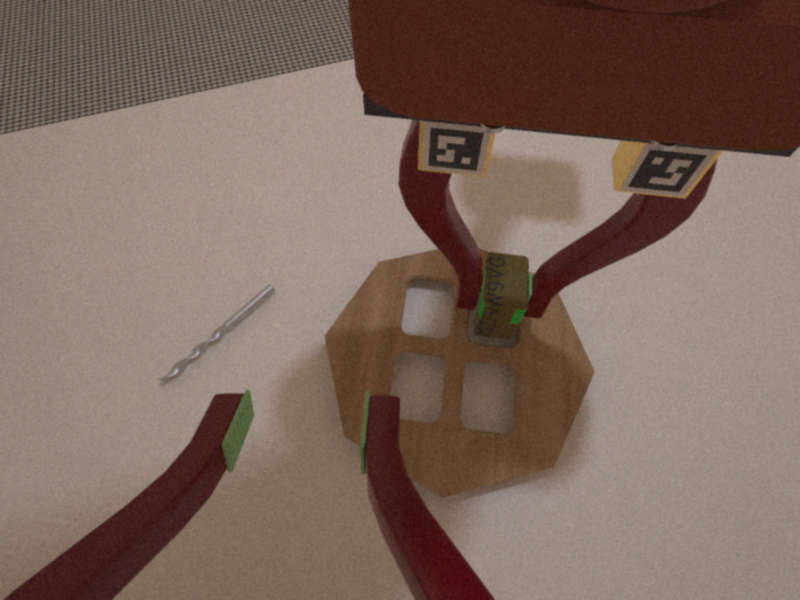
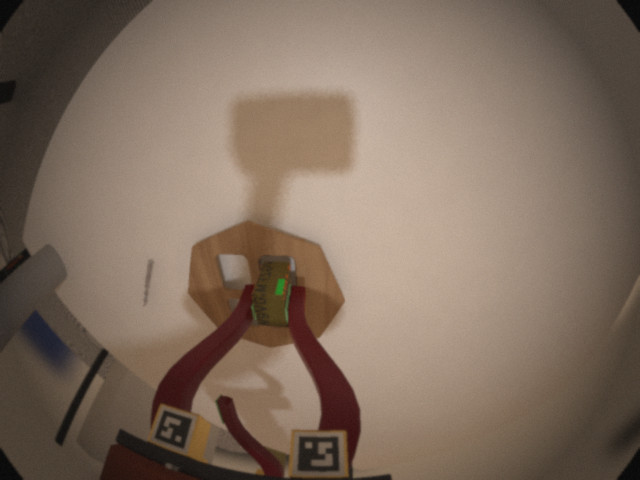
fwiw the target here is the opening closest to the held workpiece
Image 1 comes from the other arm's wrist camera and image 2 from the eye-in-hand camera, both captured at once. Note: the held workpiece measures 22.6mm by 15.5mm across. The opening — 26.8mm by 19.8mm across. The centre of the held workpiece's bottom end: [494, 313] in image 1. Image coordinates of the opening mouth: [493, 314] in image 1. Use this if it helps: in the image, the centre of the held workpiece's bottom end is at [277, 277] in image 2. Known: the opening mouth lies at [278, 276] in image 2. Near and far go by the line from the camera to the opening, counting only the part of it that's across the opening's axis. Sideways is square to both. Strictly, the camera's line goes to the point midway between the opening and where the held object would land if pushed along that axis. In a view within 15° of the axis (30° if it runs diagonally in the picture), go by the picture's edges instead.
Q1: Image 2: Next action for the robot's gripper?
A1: It's lined up and straight, so push it straight in.
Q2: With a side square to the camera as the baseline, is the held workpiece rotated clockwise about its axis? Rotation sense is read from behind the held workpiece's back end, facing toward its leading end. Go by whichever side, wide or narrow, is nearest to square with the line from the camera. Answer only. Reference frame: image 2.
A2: no
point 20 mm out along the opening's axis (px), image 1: [502, 290]
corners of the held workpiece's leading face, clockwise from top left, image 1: [478, 287], [513, 292], [511, 339], [474, 335]
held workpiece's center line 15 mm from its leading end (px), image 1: [500, 295]
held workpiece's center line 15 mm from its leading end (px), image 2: [273, 295]
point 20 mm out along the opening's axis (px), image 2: [272, 300]
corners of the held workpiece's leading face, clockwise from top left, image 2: [263, 261], [289, 262], [291, 292], [267, 291]
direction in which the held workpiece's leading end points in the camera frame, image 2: [0.01, -0.49, 0.87]
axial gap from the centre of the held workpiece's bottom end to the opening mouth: 1.1 mm
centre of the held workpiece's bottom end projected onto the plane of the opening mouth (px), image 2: [278, 276]
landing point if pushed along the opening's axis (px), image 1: [493, 314]
